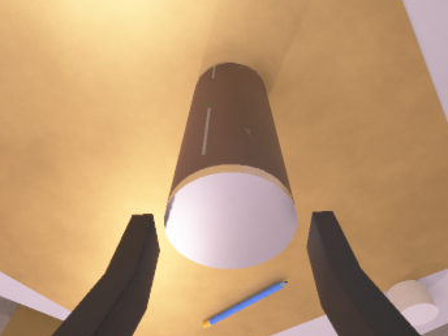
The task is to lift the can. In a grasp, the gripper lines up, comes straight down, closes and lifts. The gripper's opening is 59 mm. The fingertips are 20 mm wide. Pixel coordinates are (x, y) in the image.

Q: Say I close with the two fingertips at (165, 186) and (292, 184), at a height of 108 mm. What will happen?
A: It's held firmly, and lifts cleanly.
